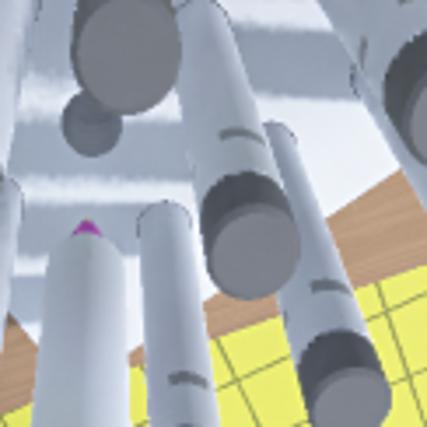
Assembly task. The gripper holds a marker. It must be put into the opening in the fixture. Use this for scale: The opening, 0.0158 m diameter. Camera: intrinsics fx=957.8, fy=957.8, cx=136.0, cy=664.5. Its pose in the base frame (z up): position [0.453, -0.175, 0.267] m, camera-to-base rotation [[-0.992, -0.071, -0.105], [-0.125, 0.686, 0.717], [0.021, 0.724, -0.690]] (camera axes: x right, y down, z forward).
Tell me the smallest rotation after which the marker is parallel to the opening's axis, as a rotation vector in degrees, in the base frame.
[0, 0, 0]

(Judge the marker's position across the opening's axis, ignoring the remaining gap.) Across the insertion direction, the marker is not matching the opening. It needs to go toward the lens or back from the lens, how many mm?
Back from the lens, 3 mm.

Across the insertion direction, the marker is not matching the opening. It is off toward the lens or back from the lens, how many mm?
Toward the lens, 3 mm.

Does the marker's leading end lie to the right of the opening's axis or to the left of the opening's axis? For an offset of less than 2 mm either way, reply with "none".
none

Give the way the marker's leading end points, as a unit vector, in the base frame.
[0.00, 0.00, -1.00]

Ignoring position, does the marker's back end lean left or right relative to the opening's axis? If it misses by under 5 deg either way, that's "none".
none
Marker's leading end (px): (87, 219)
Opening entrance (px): (91, 124)
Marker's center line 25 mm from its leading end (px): (85, 274)
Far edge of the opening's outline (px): (90, 157)
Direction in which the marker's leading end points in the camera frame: [-0.02, -0.72, 0.69]
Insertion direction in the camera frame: [-0.02, -0.72, 0.69]

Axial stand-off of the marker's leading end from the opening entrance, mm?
Can't tell exactly at this size: about 66 to 95 mm. A closer look would help.
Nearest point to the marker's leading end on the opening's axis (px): (88, 236)
